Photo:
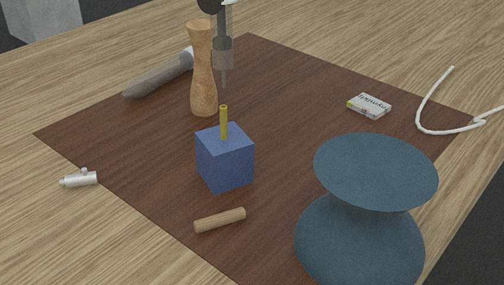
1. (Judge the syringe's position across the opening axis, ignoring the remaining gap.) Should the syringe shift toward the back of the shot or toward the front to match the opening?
Toward the back
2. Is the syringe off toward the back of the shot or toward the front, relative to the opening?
Toward the front
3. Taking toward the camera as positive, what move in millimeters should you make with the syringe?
-4 mm
